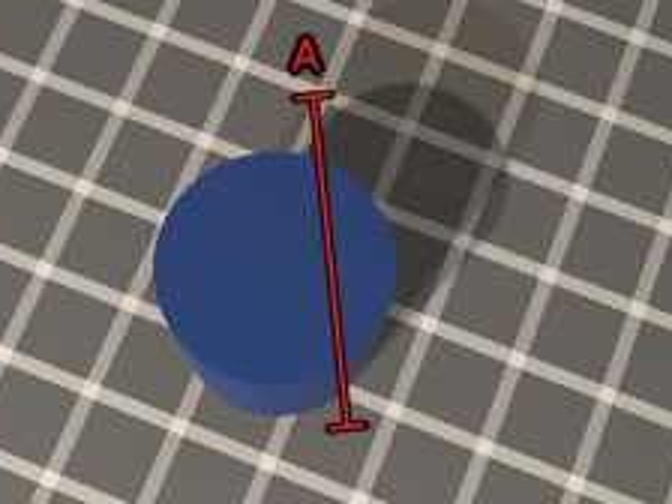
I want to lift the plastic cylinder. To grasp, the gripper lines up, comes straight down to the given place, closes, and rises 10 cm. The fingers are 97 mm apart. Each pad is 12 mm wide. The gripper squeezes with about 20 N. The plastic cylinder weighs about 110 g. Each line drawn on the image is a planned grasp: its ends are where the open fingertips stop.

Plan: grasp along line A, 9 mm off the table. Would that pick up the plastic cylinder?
Yes.
